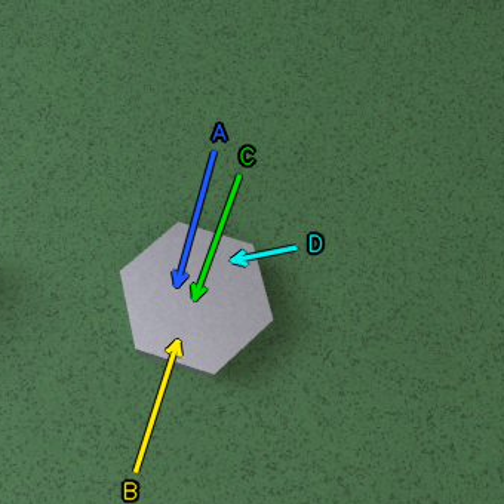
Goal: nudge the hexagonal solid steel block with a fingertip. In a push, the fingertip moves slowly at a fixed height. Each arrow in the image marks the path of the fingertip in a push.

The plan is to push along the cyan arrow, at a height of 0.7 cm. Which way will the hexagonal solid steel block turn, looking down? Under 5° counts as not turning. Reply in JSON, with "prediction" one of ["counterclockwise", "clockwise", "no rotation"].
{"prediction": "counterclockwise"}
